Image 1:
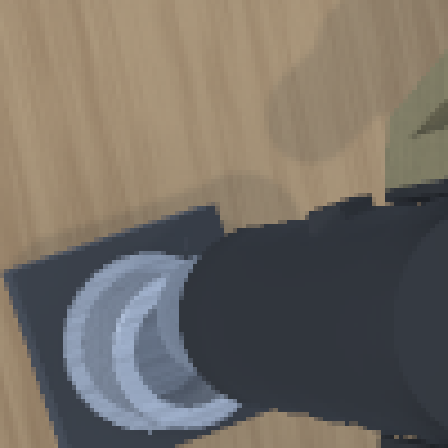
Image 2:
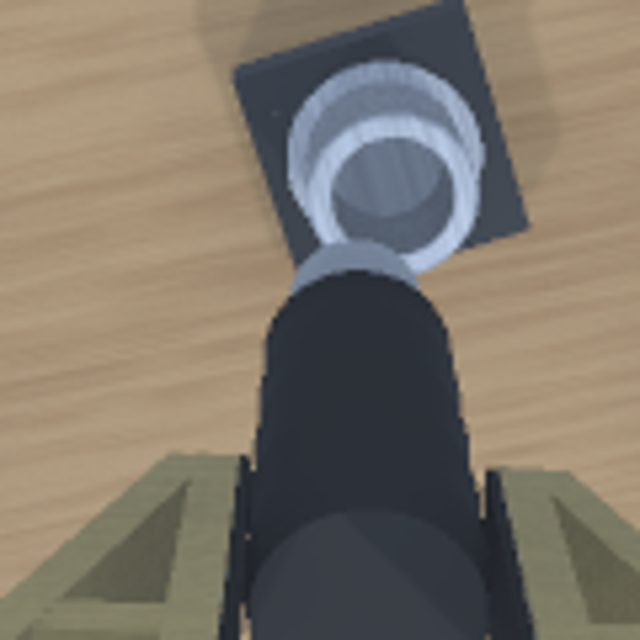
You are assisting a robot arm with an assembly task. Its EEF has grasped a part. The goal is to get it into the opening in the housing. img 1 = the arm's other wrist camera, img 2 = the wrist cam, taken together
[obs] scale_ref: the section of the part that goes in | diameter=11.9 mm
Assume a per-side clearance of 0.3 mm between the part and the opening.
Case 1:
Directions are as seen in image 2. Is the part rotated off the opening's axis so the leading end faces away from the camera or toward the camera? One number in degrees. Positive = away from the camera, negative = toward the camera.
0
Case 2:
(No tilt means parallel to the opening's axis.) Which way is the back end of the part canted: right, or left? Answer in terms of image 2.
It's canted left.
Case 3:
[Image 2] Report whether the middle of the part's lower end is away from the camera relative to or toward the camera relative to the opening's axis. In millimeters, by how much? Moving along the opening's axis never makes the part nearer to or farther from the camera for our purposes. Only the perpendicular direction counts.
away, 3 mm
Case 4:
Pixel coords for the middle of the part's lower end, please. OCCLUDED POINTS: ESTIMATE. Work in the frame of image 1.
[214, 314]
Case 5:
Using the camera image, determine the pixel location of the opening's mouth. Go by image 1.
[190, 350]
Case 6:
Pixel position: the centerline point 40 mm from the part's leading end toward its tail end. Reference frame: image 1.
[388, 319]
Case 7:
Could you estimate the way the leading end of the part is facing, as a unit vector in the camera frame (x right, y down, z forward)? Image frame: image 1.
[-0.25, -0.02, 0.97]
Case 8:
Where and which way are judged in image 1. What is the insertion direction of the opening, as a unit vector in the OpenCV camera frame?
[-0.27, -0.05, 0.96]
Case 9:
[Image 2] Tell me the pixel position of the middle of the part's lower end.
[354, 299]
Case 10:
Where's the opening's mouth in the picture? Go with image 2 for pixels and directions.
[393, 197]
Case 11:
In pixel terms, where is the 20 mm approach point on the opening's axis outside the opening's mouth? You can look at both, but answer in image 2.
[407, 257]
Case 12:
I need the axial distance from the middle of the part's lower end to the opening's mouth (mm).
20 mm
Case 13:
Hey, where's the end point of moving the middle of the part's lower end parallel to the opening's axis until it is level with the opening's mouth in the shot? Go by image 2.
[346, 234]
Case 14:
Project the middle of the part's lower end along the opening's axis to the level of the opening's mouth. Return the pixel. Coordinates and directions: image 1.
[156, 307]
